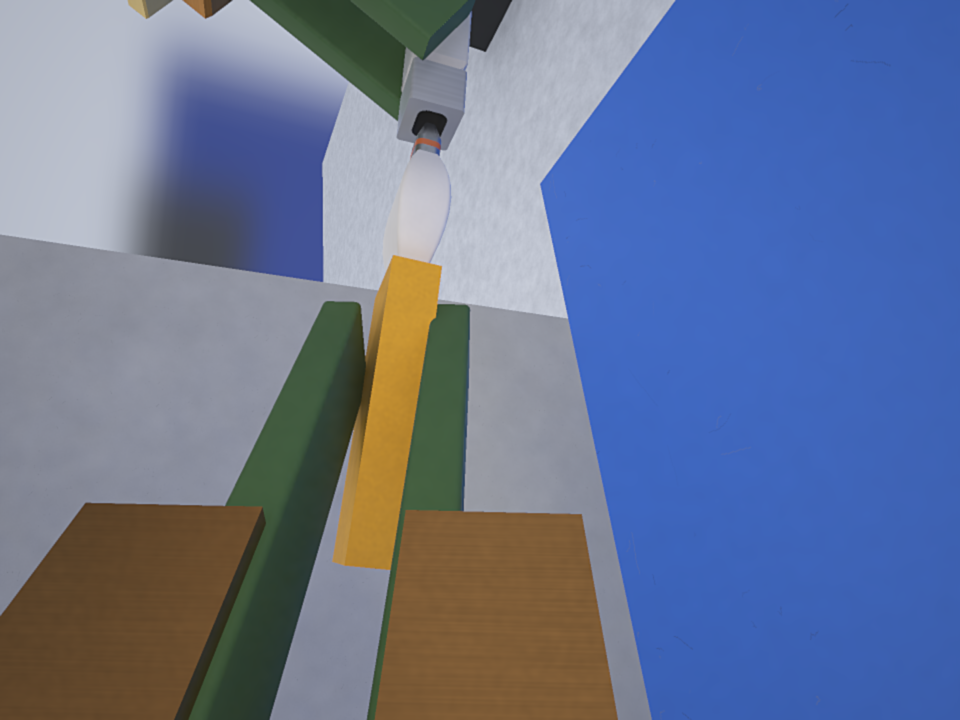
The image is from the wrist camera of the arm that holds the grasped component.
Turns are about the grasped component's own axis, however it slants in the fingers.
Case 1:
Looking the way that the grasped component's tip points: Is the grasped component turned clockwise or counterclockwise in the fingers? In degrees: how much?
Clockwise, 17°
